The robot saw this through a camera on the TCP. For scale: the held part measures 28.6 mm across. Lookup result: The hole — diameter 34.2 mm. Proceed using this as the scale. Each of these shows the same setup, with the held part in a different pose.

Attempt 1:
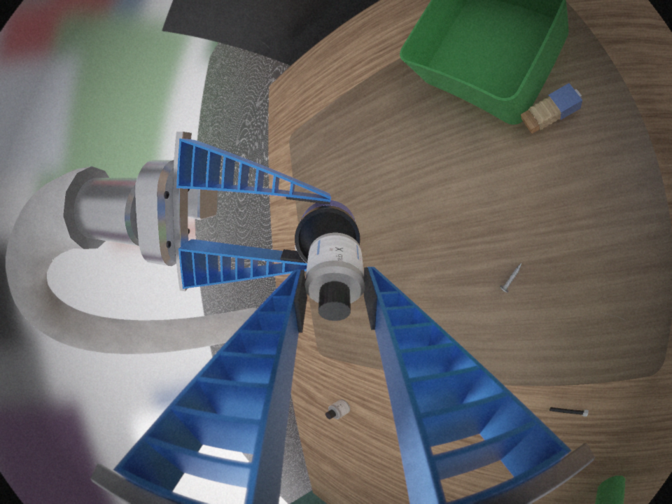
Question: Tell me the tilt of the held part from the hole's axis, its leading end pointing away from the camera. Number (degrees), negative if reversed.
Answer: -20
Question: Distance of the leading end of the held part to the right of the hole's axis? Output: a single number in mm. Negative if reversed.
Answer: 4.7
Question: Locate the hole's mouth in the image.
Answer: (327, 240)
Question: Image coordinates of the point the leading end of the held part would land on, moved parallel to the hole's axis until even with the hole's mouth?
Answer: (335, 245)

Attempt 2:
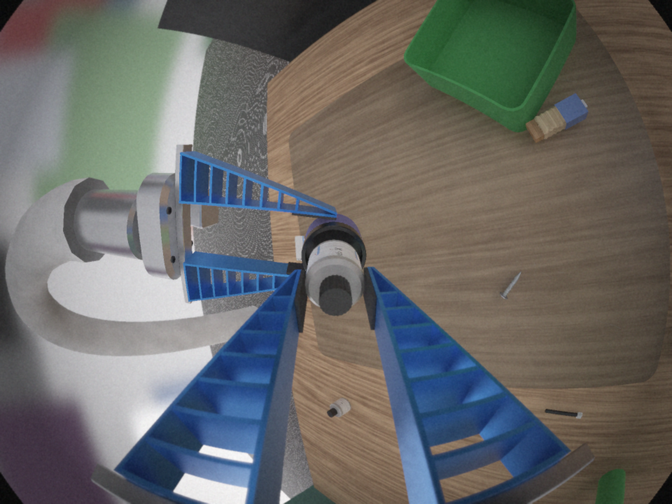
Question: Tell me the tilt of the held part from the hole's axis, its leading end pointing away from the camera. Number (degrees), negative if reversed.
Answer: 0
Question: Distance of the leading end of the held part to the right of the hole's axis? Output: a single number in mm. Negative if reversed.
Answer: 0.0
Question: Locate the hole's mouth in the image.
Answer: (333, 257)
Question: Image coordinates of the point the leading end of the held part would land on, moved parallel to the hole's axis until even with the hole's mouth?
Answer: (333, 257)

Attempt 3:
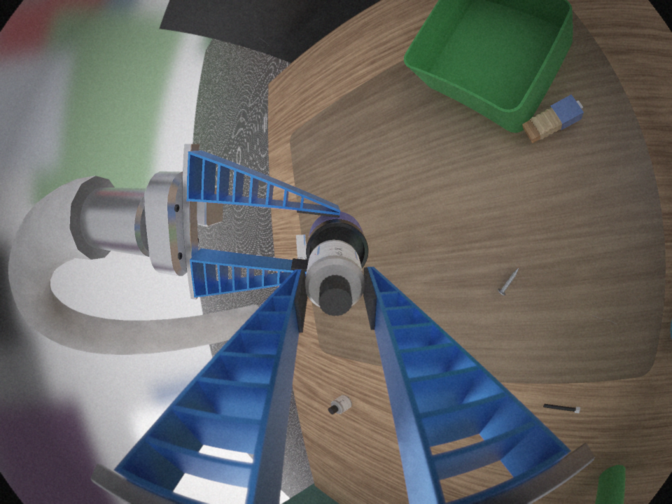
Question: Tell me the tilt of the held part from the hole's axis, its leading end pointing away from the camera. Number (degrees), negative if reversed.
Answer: 0
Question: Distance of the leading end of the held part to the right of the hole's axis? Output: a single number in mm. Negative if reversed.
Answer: -2.3
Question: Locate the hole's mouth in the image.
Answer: (337, 253)
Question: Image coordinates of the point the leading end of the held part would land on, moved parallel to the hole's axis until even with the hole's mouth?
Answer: (333, 253)

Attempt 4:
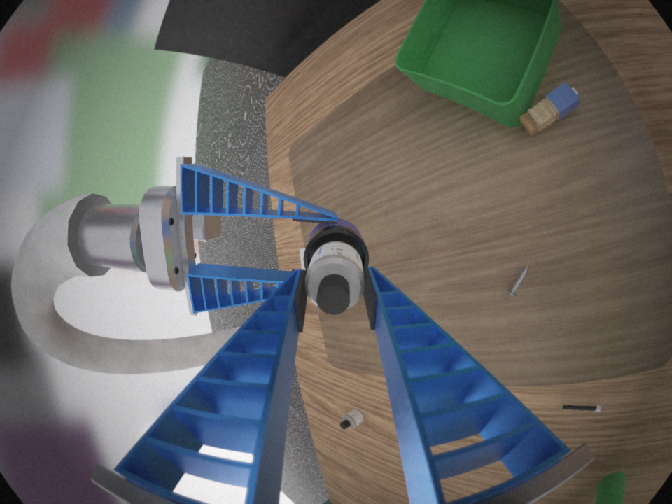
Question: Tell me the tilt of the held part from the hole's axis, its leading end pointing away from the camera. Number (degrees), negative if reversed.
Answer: 0
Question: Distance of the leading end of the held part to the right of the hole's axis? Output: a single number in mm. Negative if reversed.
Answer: 0.0
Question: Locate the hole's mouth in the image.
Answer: (336, 260)
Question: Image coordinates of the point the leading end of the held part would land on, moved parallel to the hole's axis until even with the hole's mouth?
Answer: (336, 260)

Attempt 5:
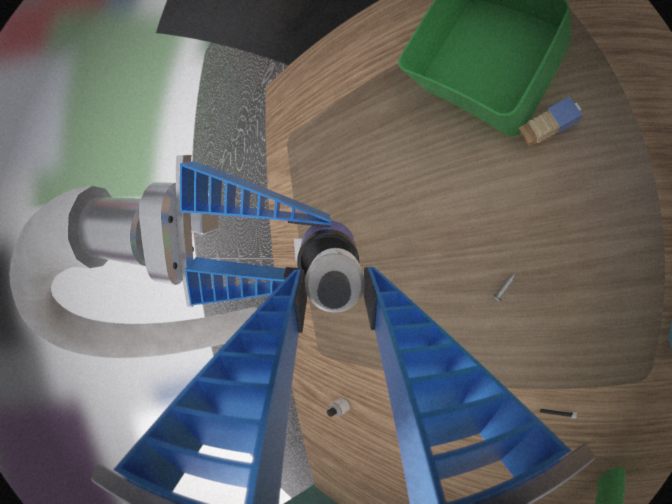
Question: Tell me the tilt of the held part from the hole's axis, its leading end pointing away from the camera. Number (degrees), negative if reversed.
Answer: 15
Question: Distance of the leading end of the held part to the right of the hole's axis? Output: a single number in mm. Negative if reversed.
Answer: 4.2
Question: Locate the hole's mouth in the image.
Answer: (328, 263)
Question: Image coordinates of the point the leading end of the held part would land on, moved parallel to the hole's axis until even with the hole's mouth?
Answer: (335, 262)

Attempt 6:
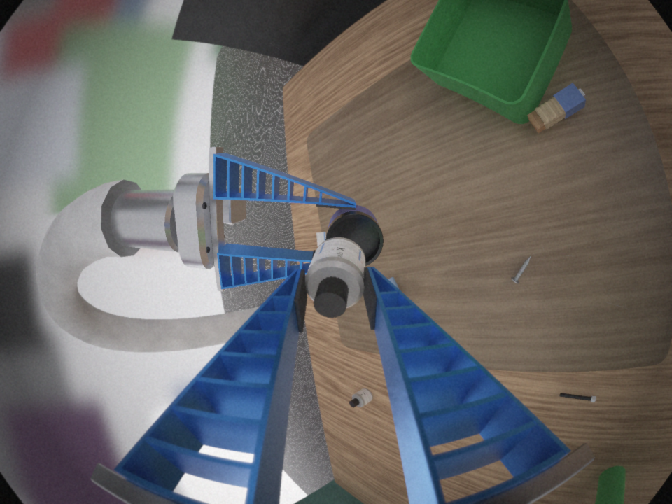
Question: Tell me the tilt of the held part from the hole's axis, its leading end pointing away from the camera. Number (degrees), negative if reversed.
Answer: -6
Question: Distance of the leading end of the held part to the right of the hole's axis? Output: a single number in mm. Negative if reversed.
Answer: -9.0
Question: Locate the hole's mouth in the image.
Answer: (354, 242)
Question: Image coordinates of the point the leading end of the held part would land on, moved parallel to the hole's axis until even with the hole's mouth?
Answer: (341, 241)

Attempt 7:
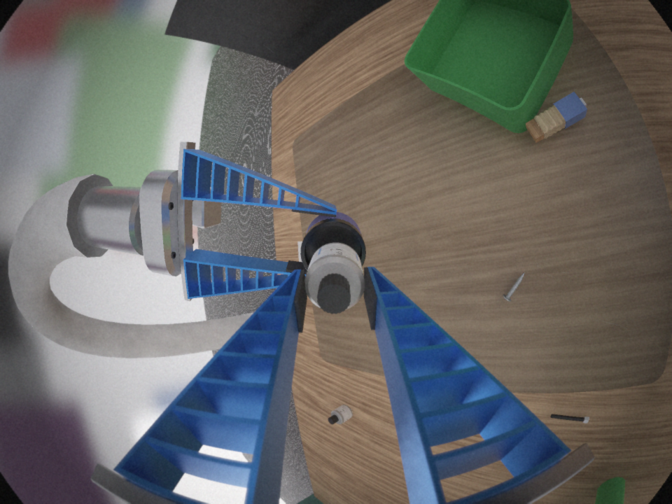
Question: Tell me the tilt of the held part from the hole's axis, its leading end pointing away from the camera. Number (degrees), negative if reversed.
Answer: 3
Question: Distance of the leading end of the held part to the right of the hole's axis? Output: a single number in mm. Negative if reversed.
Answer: 1.5
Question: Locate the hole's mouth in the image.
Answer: (333, 253)
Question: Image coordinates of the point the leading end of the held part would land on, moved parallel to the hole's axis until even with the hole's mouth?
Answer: (335, 261)

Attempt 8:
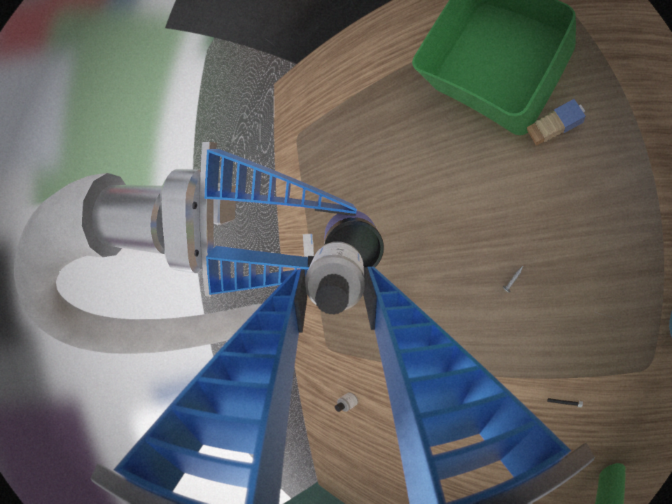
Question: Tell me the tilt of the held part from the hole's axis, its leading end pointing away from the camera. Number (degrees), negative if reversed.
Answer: 4
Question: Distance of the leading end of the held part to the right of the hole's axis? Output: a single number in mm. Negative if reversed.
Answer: -10.9
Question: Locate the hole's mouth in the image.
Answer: (354, 250)
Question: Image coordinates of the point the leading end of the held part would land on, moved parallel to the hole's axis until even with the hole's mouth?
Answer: (337, 251)
